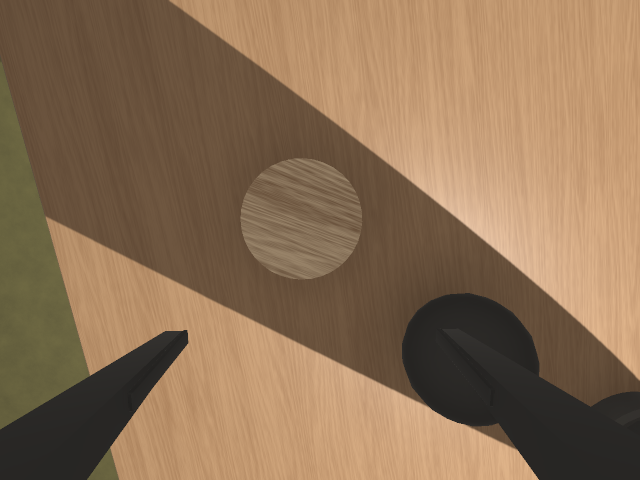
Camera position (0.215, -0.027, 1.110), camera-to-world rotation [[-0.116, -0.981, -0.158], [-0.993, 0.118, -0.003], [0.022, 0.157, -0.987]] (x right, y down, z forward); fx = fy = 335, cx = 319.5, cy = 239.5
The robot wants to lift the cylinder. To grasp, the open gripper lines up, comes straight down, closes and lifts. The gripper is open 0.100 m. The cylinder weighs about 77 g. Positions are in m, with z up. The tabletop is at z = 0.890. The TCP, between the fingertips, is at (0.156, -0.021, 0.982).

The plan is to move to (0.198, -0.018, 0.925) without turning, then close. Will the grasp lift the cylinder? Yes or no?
Yes

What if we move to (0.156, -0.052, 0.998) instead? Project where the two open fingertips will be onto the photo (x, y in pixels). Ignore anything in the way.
(259, 346) and (539, 343)

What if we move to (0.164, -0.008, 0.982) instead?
(153, 321) and (404, 319)
